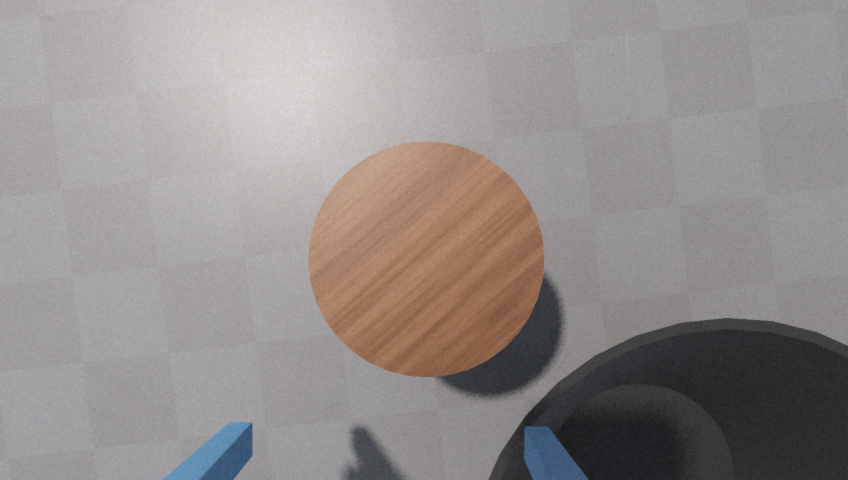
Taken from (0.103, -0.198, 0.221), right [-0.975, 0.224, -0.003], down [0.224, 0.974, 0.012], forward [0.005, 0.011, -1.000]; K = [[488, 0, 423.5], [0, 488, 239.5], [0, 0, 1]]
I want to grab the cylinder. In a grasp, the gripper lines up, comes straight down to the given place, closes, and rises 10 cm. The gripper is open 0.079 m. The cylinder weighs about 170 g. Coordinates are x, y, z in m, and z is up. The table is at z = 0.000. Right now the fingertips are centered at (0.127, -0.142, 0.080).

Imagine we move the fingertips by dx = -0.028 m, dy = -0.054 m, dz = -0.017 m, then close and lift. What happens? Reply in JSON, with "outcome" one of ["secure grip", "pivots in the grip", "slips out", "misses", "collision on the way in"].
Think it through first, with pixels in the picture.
Open fingertips: (318, 235) and (562, 239)
Their height above the table: 0.064 m
Way in: clear.
The fingers overlap it by 0.024 m from their tips.
Width at the pads: 0.064 m
Once gripped, the pads press on it about 5° from head-on.
Weight: about 170 g
Center of mass: (426, 253), 0.006 m horizontally from the middle of where it's gripped
The pads can hold that.
Answer: {"outcome": "secure grip"}
